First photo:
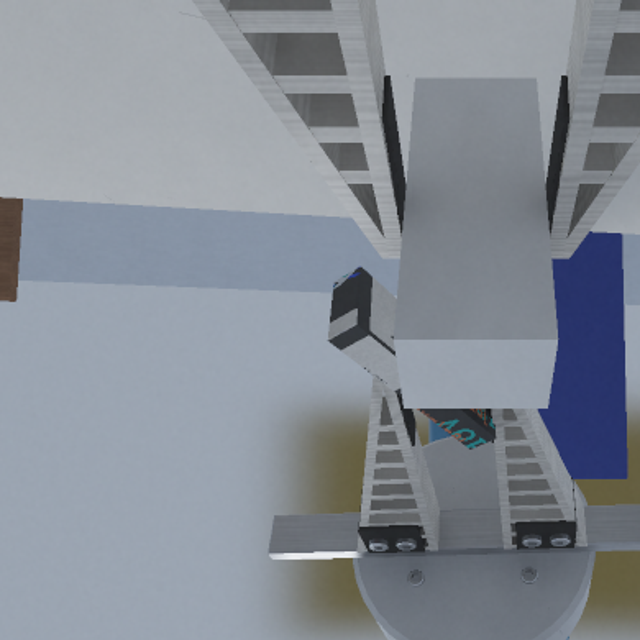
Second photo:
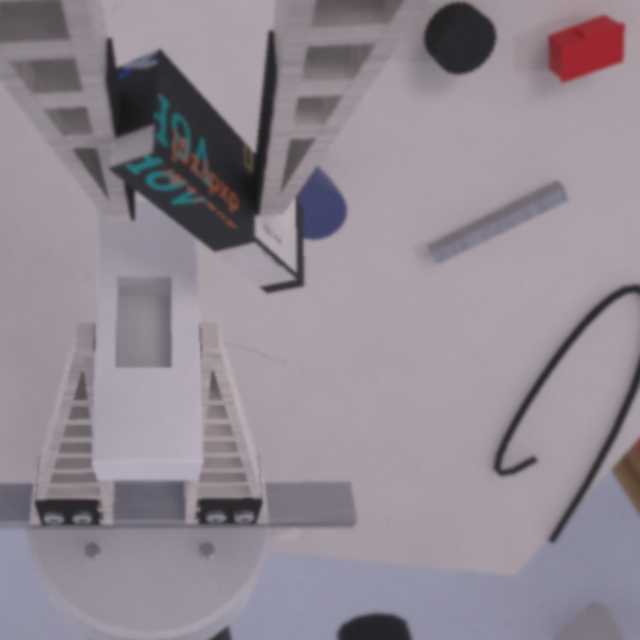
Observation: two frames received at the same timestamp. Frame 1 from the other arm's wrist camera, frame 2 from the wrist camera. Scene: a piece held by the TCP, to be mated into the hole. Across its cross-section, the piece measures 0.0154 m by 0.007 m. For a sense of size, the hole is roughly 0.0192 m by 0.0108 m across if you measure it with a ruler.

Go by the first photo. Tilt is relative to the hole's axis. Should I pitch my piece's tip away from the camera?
No.

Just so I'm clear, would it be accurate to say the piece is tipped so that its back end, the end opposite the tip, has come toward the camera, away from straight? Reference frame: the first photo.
Yes

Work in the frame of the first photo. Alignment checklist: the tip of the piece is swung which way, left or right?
left

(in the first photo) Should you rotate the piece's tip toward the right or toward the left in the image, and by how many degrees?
Toward the right, 34°

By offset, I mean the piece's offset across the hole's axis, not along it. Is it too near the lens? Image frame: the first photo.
No

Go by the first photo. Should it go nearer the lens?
Yes

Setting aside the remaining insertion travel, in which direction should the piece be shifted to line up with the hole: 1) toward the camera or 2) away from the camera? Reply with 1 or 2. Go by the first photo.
1

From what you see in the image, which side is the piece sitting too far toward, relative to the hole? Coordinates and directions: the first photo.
The left

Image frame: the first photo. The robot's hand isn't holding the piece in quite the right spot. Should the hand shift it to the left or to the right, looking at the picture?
It should shift it to the right.

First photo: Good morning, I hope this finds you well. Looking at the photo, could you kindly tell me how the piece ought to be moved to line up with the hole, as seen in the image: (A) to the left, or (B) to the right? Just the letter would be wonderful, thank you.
B
